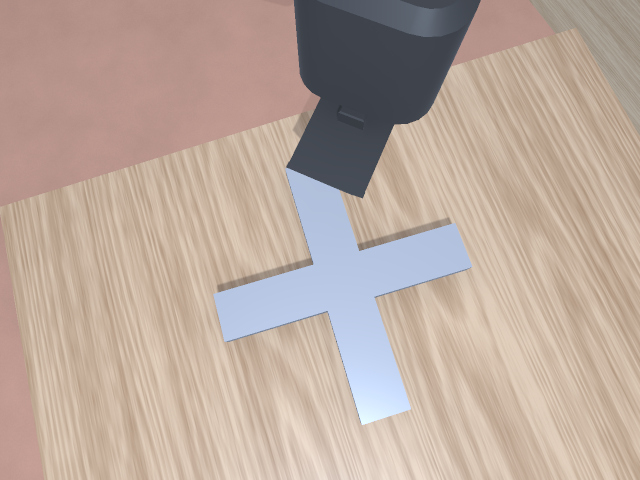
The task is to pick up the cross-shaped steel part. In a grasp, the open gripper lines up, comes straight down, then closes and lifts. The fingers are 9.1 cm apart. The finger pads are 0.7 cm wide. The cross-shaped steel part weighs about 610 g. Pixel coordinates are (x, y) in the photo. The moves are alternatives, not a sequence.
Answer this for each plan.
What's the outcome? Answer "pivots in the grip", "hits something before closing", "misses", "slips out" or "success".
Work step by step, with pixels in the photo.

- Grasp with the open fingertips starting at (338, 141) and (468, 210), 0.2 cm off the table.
Way in: clear.
Between the pads: nothing. They close 1.1 cm to the side of it.
Answer: misses

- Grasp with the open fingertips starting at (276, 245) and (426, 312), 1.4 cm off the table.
Way in: clear.
Between the pads: nothing. They close 0.3 cm short of it.
Answer: misses
